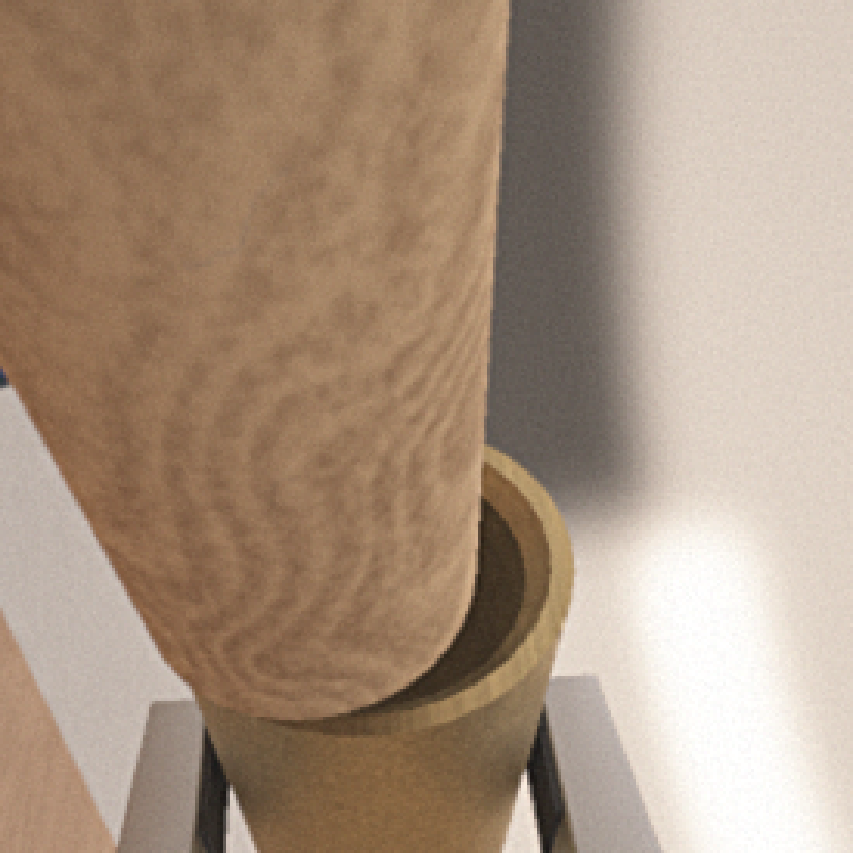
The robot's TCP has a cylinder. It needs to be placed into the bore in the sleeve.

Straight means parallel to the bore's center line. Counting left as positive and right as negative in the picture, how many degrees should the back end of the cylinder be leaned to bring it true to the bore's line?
-2.7°
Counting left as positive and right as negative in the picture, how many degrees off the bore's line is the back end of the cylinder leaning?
2.7°
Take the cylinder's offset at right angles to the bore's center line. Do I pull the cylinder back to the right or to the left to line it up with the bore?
right
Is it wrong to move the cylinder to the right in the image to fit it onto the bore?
No
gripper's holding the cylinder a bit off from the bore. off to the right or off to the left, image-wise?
to the left
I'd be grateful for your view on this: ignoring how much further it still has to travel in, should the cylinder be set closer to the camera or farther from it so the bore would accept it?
farther
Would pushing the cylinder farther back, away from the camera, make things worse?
No
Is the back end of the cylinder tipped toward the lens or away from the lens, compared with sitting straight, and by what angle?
Toward the lens, 2.7°
